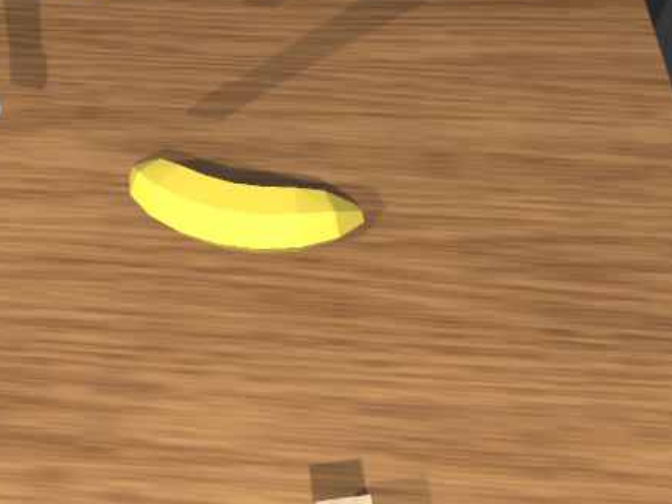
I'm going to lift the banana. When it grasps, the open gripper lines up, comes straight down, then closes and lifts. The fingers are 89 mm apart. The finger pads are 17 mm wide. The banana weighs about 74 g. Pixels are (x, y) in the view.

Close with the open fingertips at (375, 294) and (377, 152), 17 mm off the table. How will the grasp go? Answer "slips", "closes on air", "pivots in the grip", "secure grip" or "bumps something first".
closes on air
